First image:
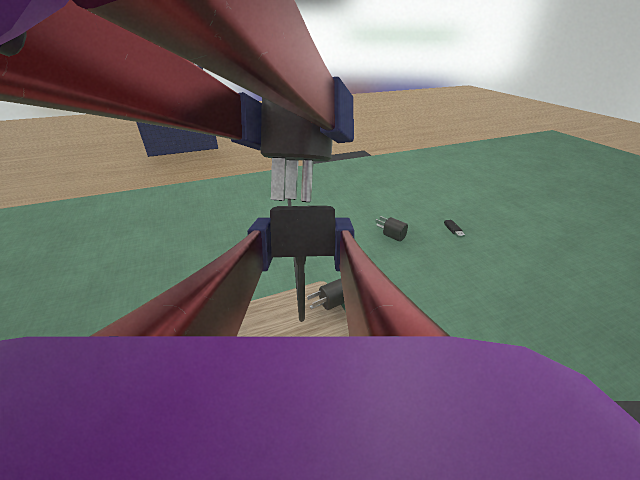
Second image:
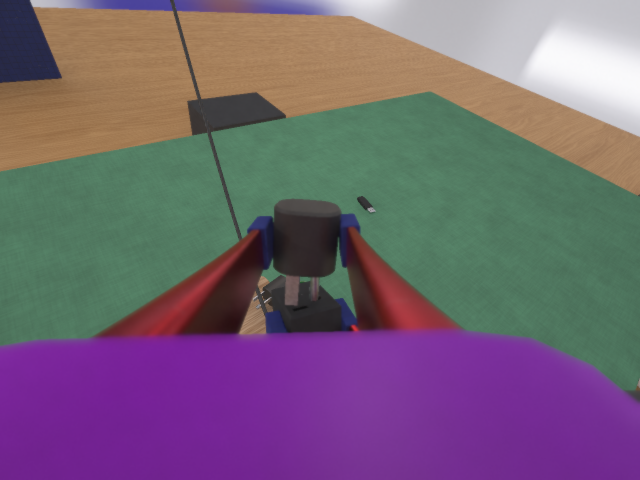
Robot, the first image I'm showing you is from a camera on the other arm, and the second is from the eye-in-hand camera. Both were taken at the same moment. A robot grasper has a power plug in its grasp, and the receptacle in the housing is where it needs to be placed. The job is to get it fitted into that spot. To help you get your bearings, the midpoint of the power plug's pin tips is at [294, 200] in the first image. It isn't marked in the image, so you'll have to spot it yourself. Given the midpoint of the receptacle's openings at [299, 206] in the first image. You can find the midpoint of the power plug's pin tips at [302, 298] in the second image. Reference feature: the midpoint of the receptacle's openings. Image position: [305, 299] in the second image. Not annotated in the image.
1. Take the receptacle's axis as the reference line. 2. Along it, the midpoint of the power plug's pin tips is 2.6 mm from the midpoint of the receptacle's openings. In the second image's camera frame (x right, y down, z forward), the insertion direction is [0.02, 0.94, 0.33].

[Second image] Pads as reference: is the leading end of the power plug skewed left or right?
left
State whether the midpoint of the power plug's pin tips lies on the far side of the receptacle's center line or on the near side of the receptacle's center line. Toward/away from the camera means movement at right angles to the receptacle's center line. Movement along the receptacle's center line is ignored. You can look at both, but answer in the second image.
near side
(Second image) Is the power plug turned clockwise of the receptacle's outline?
Yes.
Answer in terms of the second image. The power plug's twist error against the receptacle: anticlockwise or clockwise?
The twist error is clockwise.
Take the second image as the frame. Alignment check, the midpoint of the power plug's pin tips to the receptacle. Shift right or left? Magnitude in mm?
right, 1.5 mm
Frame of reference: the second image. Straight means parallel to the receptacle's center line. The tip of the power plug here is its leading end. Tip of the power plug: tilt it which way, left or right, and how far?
5.4° to the right
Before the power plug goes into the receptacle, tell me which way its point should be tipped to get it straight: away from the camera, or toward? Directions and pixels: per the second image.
Toward
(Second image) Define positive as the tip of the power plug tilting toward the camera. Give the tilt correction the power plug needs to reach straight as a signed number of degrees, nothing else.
2.8
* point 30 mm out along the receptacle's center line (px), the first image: [298, 140]
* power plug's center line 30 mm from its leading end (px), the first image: [297, 132]
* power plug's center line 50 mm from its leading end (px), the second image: [308, 205]
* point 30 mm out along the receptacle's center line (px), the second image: [302, 247]
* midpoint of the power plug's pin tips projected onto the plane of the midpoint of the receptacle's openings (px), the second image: [302, 303]
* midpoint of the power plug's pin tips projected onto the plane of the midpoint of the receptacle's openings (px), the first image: [294, 206]
